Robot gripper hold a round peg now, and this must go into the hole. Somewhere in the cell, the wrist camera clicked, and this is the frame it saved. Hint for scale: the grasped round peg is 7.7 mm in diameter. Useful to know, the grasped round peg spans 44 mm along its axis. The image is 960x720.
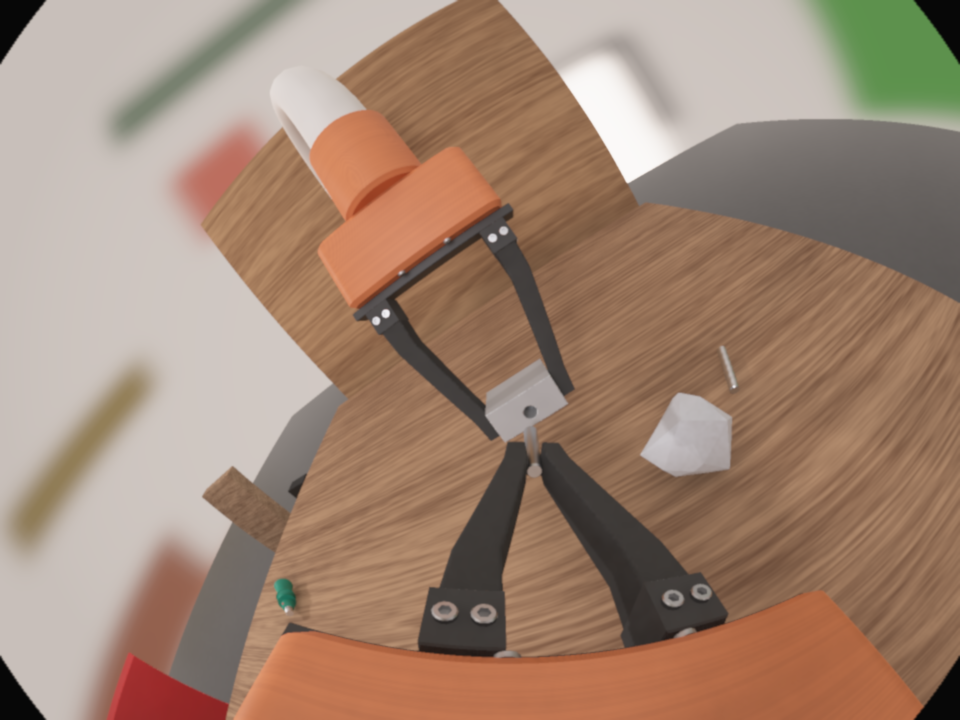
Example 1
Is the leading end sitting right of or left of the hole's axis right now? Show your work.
Leading end at (530, 431), hole at (530, 412)
Gap along the axis ≈ 20.3 mm
Pushed straight in, it lands at (527, 418)
Its miss has a component of 4.5 px left
Scale that way ≈ 1.63 px/mm
Offset = 4.5 / 1.63 = 2.8 mm
Answer: left
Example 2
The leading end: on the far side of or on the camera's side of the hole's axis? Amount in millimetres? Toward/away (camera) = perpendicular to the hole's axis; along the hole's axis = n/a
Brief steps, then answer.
Leading end at (530, 431), hole at (530, 412)
Gap along the axis ≈ 20.3 mm
Pushed straight in, it lands at (527, 418)
Its miss has a component of 4.9 px away from the camera
Scale that way ≈ 1.5 px/mm
Offset = 4.9 / 1.5 = 3.3 mm
Answer: far side, 3.3 mm
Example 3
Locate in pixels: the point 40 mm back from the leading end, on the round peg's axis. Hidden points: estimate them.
(534, 467)
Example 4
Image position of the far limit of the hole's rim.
(531, 418)
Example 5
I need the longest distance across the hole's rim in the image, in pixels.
14 px
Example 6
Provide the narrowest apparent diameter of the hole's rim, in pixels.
13 px
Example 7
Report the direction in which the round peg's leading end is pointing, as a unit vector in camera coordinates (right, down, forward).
[0.09, -0.21, 0.97]
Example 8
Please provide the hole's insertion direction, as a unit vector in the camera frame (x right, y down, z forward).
[0.04, -0.22, 0.98]
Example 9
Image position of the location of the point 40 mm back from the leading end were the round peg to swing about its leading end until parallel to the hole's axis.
(538, 467)
